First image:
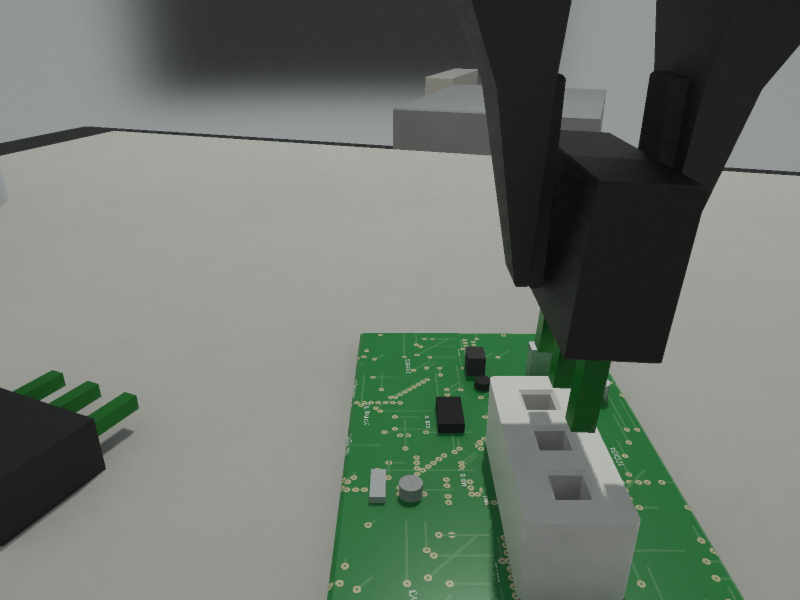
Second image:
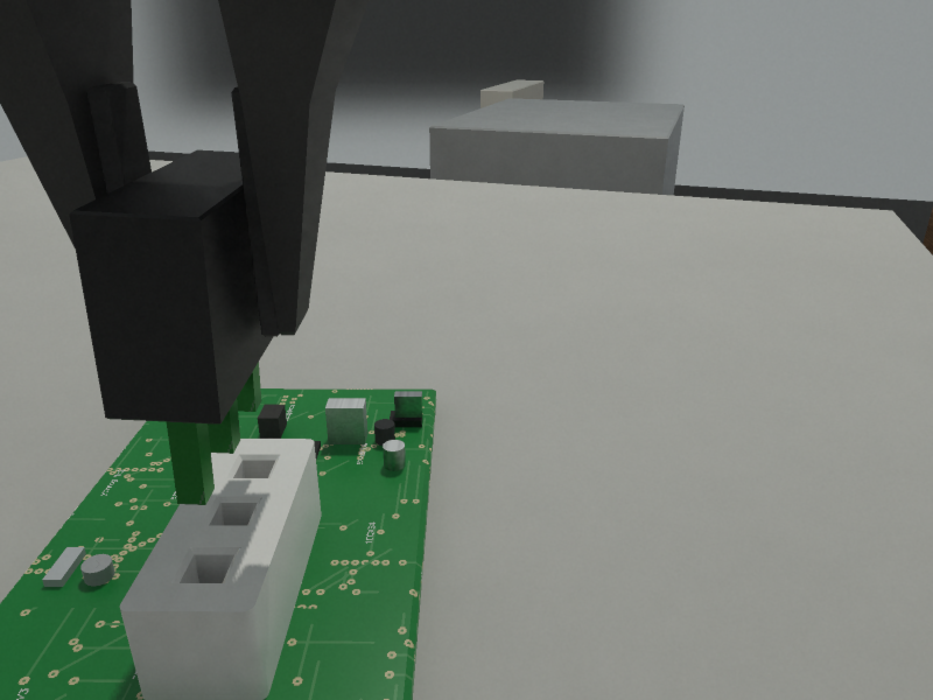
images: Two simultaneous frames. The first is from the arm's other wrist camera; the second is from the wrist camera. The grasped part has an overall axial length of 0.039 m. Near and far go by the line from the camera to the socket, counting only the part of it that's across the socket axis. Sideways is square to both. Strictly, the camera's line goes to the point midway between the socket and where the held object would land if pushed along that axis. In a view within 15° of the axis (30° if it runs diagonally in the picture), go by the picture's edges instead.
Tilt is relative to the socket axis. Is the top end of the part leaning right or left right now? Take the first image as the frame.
Right
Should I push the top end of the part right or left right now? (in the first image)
Left
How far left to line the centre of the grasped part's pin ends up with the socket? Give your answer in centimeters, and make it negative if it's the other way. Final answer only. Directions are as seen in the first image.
0.01
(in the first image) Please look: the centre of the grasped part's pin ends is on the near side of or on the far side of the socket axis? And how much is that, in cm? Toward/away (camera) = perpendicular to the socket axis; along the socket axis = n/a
0.03 cm to the far side
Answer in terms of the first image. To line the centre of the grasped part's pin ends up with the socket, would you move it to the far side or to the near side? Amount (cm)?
0.03 cm to the near side
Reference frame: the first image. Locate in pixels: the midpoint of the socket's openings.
(553, 437)
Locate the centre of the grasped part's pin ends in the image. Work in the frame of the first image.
(561, 382)
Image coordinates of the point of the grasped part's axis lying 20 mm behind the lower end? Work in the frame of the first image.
(582, 273)
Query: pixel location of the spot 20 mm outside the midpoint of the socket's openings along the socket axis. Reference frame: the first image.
(566, 337)
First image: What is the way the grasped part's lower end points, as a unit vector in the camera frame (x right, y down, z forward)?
[-0.06, 0.91, 0.42]
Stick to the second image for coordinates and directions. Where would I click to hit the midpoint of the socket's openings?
(232, 510)
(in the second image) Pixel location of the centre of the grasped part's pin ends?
(224, 446)
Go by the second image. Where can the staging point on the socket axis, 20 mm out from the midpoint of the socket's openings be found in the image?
(214, 393)
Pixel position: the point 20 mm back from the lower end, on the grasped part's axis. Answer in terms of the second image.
(211, 319)
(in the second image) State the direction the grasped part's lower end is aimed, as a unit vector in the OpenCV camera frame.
[-0.06, 0.91, 0.42]
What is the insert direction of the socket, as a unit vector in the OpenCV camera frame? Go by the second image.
[0.00, 0.91, 0.41]
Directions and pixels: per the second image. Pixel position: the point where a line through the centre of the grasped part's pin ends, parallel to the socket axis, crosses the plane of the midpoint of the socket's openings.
(234, 509)
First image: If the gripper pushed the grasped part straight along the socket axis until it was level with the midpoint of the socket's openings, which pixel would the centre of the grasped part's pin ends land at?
(554, 436)
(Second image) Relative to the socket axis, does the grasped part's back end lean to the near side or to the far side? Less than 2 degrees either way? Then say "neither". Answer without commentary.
neither
